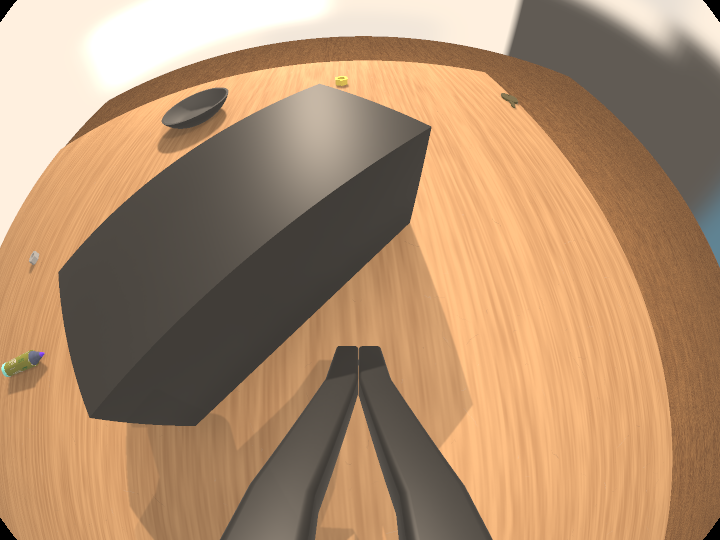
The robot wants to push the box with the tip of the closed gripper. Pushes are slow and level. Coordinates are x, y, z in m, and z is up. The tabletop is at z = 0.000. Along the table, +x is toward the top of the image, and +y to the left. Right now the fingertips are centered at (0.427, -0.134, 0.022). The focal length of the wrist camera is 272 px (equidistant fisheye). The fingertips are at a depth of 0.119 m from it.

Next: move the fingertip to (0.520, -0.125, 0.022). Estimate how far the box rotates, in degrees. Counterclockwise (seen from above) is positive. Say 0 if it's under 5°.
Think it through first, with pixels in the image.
The push goes from (358, 355) to (344, 200).
In the image, it goes mostly up.
The center of mass is at (244, 239). Projected to the push's height, it's at (253, 255).
The push's line passes right of the center of mass.
Pushing up, right of the center of mass, turns it counterclockwise.
Answer: 22

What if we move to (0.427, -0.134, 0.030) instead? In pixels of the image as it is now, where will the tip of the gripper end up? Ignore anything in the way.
(358, 351)
